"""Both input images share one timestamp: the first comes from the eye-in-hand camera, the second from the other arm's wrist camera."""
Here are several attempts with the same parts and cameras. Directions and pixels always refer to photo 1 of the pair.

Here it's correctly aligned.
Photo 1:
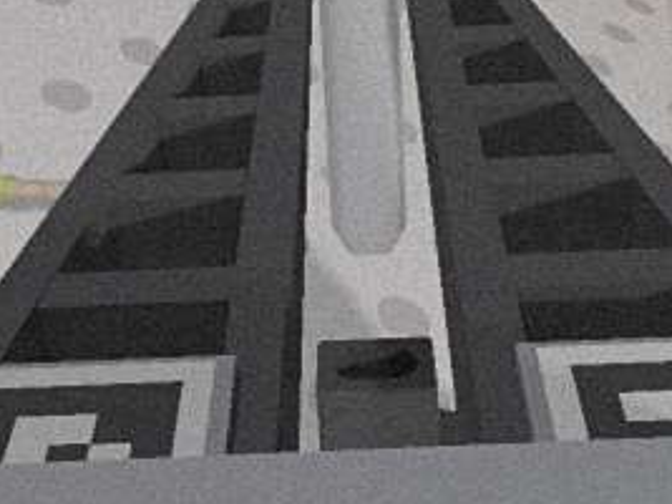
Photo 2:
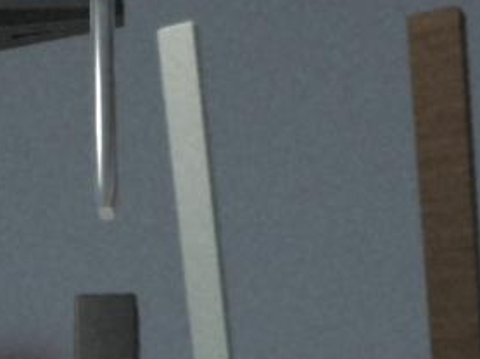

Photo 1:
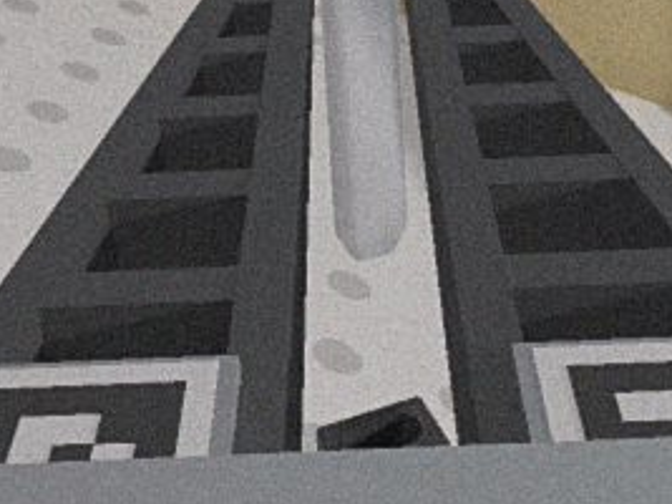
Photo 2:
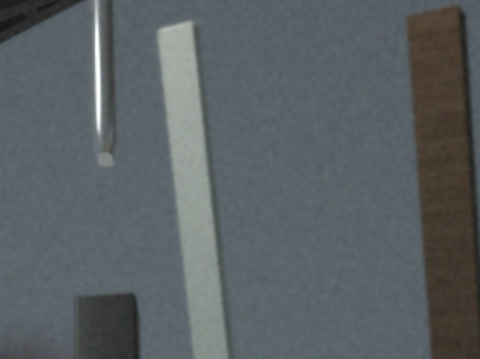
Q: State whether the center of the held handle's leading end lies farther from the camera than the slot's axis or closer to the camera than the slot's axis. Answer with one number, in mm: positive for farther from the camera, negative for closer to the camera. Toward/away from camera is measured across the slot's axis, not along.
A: 0.0
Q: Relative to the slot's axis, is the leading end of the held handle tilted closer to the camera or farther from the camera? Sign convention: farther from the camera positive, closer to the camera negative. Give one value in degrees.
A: 0
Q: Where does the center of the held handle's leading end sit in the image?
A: (372, 251)
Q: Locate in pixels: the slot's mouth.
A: (382, 434)

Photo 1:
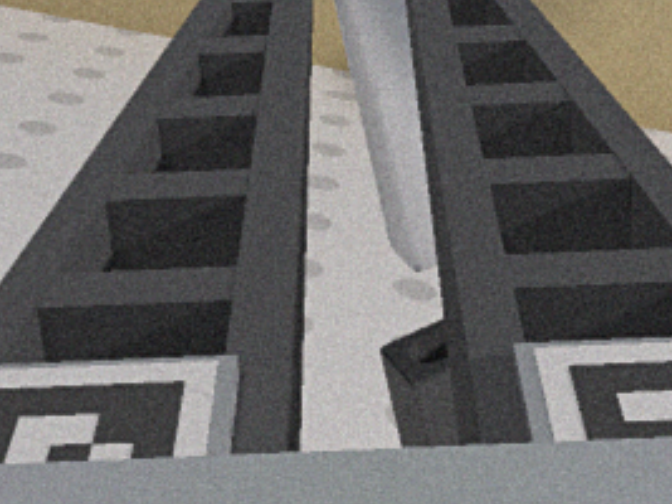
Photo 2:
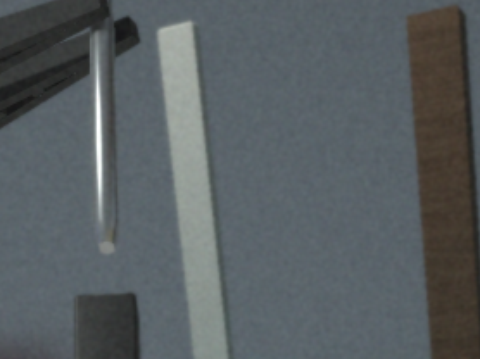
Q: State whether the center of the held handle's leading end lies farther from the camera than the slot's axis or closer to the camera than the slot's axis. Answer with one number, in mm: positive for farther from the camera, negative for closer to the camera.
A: -0.1
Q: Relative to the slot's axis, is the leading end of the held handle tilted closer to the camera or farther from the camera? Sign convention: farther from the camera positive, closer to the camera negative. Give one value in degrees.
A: 0
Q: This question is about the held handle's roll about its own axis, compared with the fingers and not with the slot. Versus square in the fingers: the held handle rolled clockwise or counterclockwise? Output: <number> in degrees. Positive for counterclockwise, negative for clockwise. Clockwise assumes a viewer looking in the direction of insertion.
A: 23
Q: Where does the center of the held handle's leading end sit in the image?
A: (432, 260)
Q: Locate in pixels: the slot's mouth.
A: (449, 340)
